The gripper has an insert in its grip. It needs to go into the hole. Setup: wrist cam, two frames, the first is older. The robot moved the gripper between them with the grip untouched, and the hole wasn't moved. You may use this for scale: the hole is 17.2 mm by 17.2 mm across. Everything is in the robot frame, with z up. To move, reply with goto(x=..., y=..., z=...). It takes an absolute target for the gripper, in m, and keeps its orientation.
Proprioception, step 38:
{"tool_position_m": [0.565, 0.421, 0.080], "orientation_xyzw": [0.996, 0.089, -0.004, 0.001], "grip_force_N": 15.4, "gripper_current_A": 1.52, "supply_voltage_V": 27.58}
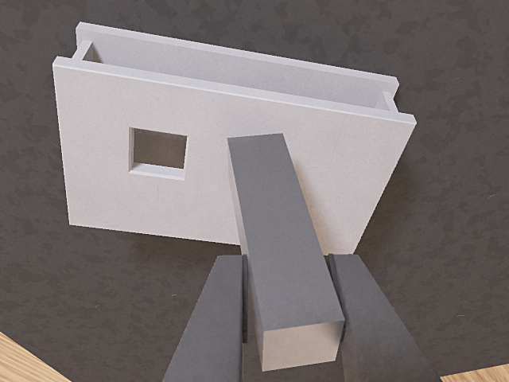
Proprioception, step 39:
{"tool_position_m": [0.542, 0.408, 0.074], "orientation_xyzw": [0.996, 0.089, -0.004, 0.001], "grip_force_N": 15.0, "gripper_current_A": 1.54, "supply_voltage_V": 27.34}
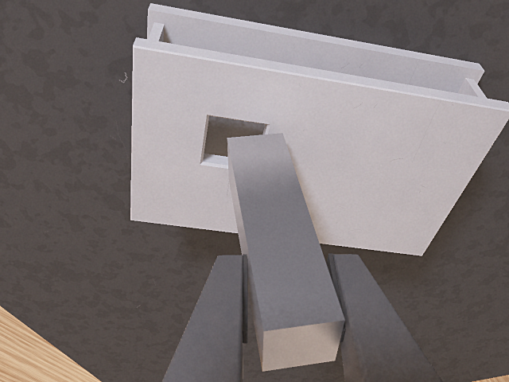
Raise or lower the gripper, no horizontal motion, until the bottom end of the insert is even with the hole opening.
goto(x=0.542, y=0.408, z=0.069)
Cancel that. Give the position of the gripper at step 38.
[0.565, 0.421, 0.080]
